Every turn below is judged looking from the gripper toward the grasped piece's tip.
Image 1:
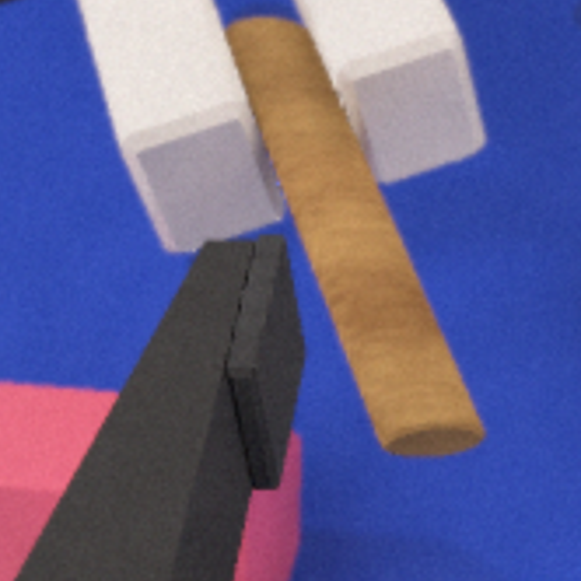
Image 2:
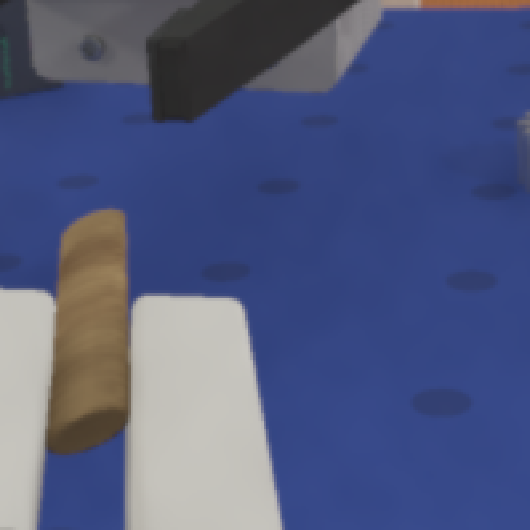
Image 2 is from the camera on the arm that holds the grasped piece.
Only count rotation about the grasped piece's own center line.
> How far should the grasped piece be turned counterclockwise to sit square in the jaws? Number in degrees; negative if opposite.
-27.1
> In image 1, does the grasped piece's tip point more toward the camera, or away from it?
toward
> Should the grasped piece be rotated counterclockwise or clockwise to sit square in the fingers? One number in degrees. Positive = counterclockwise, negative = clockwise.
-27.1
